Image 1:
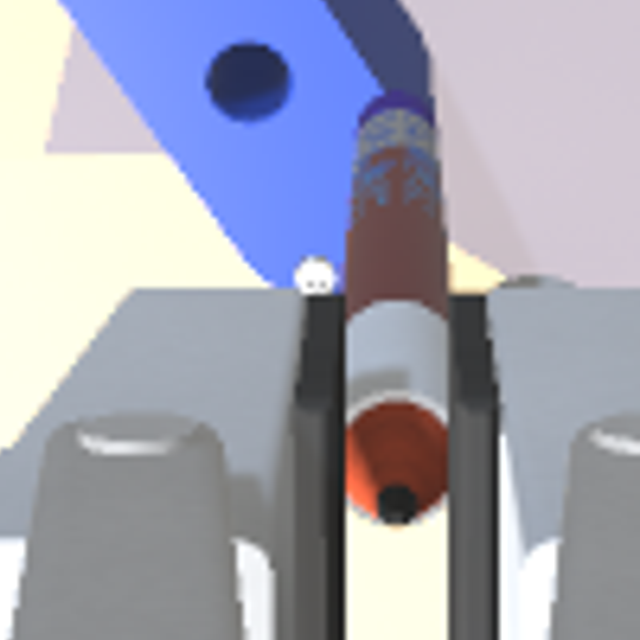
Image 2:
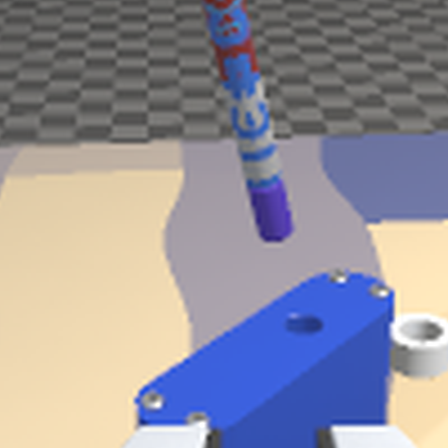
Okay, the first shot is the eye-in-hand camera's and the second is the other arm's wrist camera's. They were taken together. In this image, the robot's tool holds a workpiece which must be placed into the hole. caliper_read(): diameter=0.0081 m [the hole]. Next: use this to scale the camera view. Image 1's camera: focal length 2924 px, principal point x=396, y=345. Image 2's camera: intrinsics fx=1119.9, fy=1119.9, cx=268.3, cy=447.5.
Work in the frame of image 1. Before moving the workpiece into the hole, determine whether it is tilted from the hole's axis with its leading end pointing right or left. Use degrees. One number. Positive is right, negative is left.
+1
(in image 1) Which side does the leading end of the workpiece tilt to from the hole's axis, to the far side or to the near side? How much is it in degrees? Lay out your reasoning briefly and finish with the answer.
Leading end at x=396, y=129
50 mm back along its center line: x=396, y=221
If it were straight, that would be at x=404, y=361
The difference has a component of 132.6 px to the near side
At about 11.67 px/mm, that's 132.6 / 11.67 = 11.4 mm
Its rear end leans asin(11.4 / 50) = 13° that way, so its leading end points to the far side
=> 13° to the far side
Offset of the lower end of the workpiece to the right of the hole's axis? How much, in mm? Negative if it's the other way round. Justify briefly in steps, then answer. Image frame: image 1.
Leading end at x=396, y=129, hole at x=249, y=82
Gap along the axis ≈ 13.7 mm
Pushed straight in, it lands at x=395, y=78
Its miss has a component of 145.3 px right
Scale that way ≈ 10.18 px/mm
Offset = 145.3 / 10.18 = 14.3 mm
=> +14.3
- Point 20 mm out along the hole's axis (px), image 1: x=242, y=158
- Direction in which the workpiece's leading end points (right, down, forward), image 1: [0.00, -0.22, 0.98]
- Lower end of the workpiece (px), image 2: x=277, y=235
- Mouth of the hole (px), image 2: x=303, y=323
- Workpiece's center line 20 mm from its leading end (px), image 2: x=257, y=149
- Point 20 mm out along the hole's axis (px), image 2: x=305, y=235
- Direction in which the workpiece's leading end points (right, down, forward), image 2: [0.20, 0.73, 0.66]
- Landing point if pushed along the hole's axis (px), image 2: x=276, y=292
